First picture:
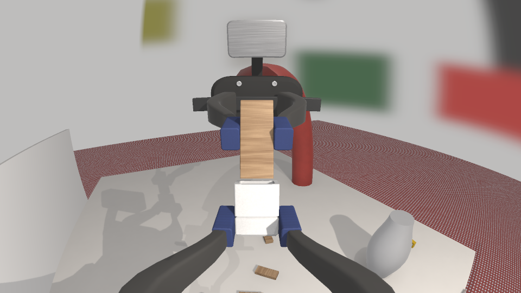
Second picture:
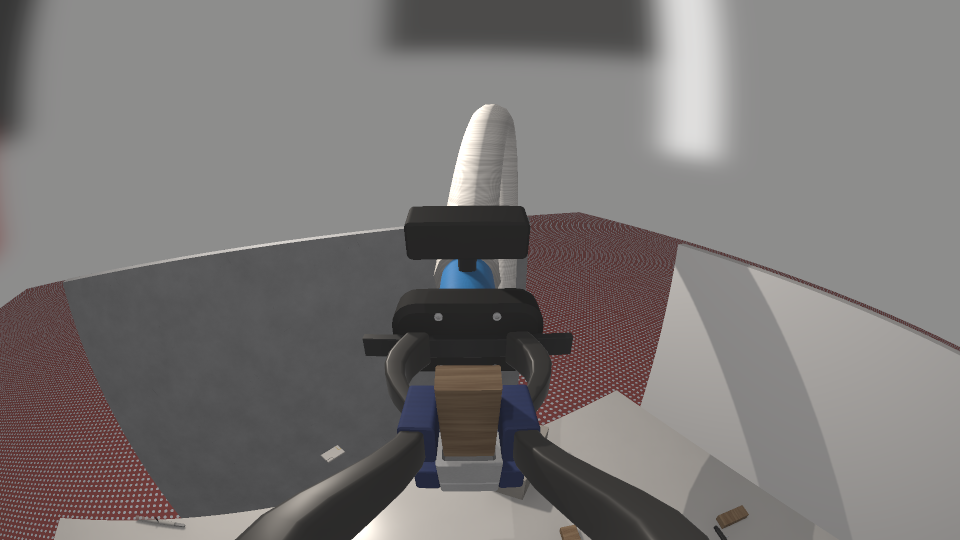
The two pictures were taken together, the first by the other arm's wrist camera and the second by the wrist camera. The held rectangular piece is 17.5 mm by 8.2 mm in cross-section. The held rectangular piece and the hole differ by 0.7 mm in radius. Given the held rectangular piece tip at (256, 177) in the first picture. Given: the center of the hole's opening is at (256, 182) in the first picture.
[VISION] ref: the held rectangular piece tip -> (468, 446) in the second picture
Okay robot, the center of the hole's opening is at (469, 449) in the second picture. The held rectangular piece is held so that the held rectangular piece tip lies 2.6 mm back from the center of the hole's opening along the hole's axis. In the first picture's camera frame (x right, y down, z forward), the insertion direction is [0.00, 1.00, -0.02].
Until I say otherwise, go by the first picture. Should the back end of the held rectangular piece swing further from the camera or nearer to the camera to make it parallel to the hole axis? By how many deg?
0°
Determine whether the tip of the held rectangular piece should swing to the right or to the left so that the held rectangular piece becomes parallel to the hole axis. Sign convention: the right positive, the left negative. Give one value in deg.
0
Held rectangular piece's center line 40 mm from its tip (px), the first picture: (256, 104)
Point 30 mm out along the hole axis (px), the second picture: (468, 405)
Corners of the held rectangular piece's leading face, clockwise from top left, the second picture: (444, 436), (493, 435), (494, 455), (443, 456)
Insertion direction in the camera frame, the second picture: [0.00, 0.80, 0.59]
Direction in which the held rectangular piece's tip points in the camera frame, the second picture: [0.00, 0.80, 0.59]
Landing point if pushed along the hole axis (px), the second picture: (469, 449)
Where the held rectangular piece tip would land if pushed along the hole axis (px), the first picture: (256, 182)
